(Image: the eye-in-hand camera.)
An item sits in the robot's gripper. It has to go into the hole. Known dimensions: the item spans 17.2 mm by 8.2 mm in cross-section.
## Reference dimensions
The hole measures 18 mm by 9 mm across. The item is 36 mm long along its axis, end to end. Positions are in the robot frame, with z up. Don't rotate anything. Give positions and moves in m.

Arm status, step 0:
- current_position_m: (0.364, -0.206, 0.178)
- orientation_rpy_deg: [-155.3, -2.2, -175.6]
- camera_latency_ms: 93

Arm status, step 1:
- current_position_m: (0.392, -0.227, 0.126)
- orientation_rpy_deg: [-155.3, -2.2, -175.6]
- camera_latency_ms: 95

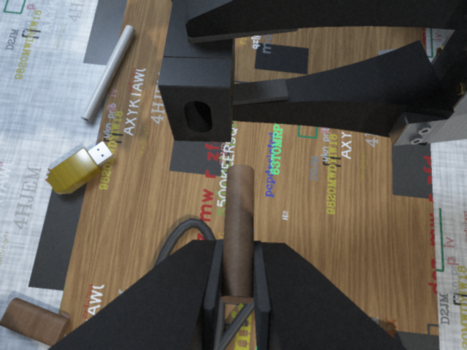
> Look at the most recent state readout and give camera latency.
95 ms
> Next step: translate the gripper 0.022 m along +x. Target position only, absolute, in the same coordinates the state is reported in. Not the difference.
(0.414, -0.227, 0.126)
